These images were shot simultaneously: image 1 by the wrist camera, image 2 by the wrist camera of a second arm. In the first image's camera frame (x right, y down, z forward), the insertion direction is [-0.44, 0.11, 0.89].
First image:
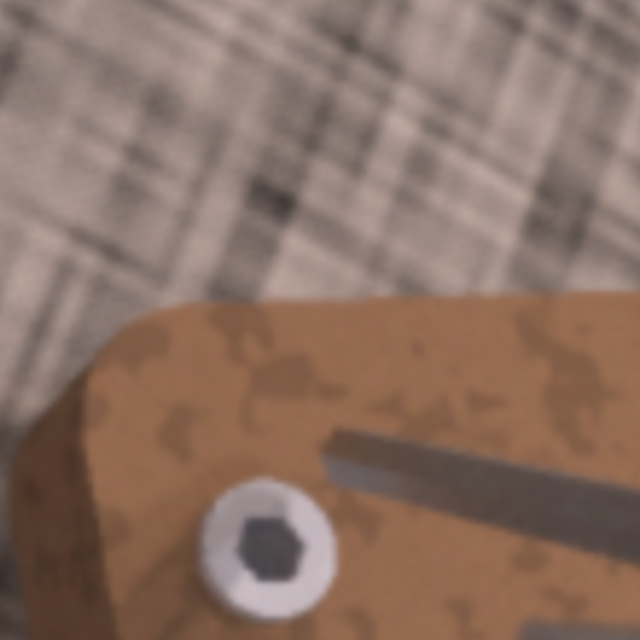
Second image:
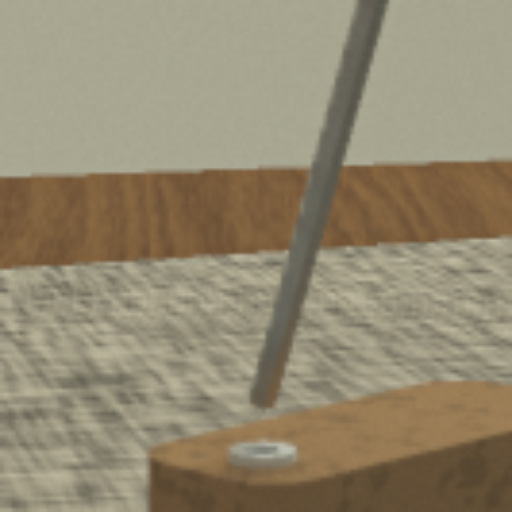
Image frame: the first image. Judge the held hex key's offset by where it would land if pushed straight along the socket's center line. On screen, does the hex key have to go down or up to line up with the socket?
Down
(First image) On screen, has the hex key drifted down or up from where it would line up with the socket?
Up
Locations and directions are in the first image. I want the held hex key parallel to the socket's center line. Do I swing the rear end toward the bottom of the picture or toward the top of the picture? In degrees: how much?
Up, 20.4 degrees
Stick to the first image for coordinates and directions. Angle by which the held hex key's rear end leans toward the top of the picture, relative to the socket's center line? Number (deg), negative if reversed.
-20.4
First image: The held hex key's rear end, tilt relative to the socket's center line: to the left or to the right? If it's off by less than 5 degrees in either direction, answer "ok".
ok
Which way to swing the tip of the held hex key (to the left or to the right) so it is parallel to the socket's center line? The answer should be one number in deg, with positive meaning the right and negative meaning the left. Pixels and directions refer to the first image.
1.4
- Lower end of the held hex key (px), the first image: (346, 456)
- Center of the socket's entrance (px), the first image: (271, 548)
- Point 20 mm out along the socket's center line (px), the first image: (419, 448)
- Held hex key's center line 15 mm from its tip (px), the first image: (463, 484)
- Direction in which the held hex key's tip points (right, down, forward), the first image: [-0.44, -0.24, 0.87]
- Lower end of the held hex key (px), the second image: (261, 403)
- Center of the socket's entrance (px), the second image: (262, 449)
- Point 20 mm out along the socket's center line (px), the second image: (265, 281)
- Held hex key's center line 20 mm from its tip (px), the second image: (302, 254)
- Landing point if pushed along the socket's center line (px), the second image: (260, 439)
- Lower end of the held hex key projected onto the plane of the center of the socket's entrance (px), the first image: (316, 477)
